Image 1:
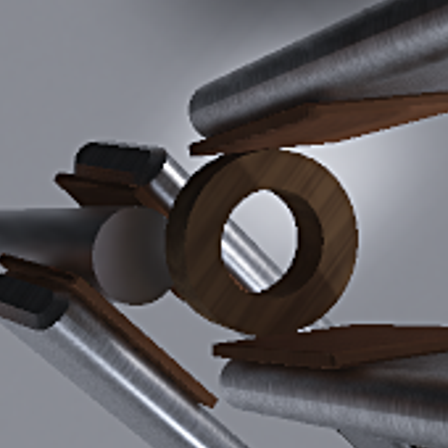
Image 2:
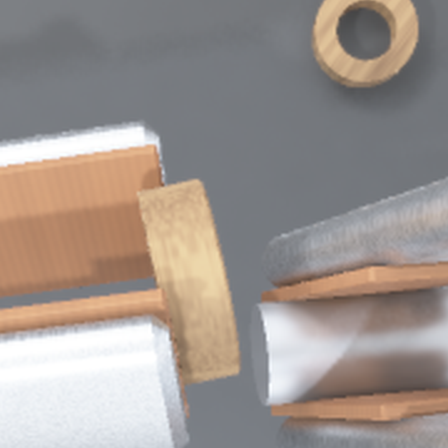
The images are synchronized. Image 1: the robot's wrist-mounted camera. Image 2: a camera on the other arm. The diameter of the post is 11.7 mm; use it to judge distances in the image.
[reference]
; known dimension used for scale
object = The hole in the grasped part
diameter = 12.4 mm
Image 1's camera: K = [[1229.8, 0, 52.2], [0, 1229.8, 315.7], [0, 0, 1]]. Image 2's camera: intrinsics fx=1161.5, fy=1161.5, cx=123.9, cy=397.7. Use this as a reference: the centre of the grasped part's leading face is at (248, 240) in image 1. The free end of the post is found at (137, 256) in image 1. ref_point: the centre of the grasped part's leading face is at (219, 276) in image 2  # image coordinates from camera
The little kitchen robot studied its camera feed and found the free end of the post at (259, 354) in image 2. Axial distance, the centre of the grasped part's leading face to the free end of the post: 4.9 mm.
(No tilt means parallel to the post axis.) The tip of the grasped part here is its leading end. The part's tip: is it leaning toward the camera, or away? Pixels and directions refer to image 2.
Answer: toward
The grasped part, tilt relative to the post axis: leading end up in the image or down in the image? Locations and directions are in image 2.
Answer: Up
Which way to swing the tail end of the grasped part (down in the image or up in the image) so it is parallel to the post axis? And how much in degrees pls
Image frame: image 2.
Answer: 7° up
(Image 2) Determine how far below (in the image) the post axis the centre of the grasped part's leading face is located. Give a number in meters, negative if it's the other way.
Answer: -0.009
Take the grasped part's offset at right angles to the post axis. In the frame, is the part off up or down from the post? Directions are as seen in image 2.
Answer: up
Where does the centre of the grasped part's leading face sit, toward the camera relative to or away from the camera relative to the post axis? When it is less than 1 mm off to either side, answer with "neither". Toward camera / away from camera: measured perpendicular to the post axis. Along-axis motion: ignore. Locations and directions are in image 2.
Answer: Toward
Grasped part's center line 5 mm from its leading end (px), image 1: (266, 243)
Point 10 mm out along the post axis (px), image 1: (178, 258)
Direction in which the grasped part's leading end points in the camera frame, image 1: [-0.26, -0.13, 0.96]
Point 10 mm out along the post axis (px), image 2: (172, 362)
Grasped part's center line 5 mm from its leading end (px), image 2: (173, 286)
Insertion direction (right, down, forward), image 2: [0.99, -0.09, 0.04]
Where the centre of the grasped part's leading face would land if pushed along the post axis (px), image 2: (265, 272)
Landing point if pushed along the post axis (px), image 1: (226, 239)
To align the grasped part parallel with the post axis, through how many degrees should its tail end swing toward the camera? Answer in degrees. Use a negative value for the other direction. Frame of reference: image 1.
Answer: -7
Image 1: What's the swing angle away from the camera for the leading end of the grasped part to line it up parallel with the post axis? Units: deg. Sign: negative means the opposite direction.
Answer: -7
